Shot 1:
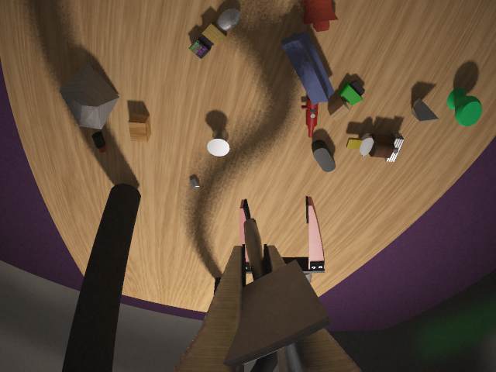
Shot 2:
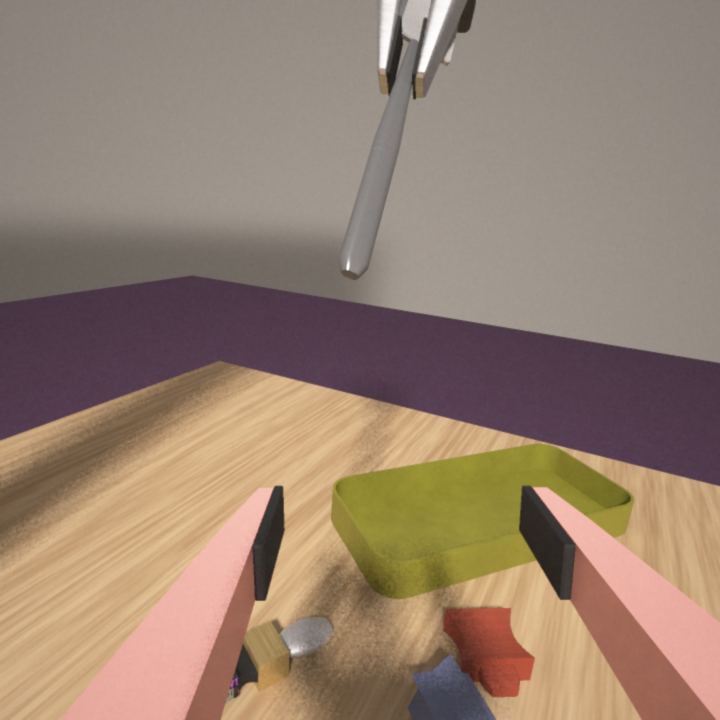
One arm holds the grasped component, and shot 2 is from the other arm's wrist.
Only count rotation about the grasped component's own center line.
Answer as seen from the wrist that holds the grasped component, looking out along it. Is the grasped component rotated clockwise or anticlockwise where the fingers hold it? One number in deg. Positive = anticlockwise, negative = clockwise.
+29

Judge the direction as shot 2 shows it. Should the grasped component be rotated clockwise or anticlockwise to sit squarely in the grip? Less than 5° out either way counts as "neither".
Anticlockwise

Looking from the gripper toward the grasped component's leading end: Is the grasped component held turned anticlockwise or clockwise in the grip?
Anticlockwise

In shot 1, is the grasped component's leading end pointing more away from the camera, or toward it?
Away
